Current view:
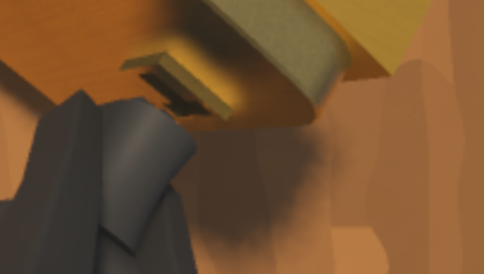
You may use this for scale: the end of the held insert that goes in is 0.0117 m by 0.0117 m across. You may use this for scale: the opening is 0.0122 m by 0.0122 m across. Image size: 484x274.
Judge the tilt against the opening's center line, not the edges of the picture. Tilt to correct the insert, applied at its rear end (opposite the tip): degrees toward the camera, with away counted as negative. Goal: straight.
-4°

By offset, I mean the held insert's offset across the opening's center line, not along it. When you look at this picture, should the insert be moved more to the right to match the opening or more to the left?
right

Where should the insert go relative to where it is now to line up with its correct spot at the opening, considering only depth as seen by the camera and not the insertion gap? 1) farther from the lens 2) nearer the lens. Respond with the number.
2

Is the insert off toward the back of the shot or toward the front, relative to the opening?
Toward the back
